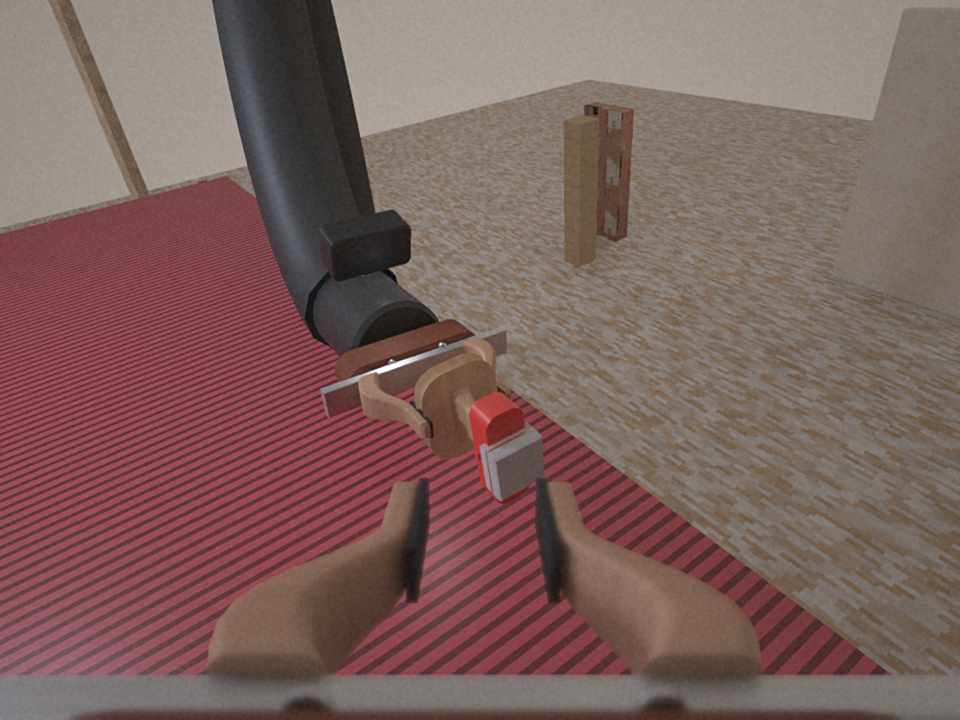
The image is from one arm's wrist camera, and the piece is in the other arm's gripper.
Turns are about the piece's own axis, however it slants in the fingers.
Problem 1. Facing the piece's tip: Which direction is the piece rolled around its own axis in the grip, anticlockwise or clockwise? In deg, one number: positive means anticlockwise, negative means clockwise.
+5
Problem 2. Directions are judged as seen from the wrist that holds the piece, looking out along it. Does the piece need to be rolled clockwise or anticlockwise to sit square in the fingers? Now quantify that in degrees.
Anticlockwise, 5°
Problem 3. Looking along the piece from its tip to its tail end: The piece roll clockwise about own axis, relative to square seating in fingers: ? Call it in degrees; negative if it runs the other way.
-5
